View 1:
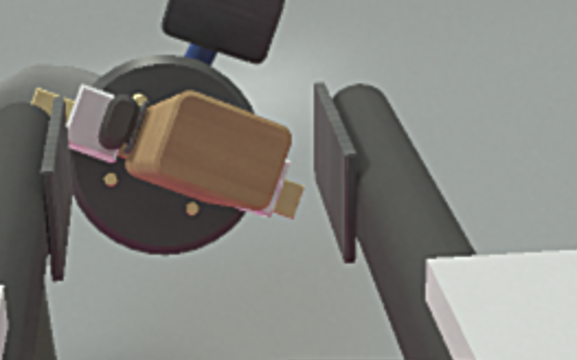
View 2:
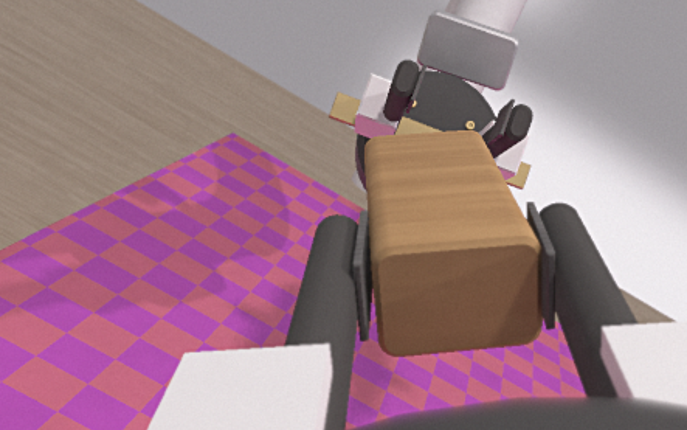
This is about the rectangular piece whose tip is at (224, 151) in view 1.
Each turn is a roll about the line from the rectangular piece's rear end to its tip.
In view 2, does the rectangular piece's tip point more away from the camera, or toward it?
away
